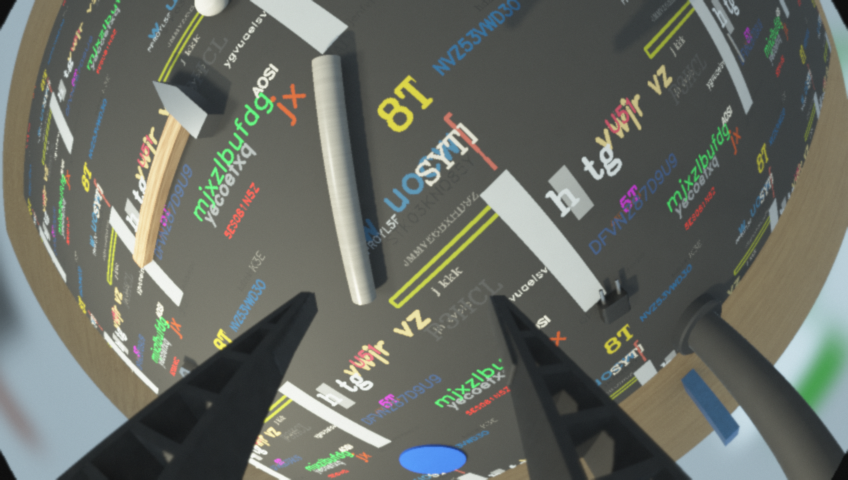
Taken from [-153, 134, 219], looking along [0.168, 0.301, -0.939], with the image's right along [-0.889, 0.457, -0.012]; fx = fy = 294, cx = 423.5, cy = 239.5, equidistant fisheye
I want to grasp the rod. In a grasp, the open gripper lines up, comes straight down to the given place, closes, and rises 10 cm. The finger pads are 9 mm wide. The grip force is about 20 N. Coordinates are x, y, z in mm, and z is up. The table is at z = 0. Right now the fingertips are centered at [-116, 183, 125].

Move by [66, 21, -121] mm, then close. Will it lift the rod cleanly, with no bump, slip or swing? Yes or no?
Yes
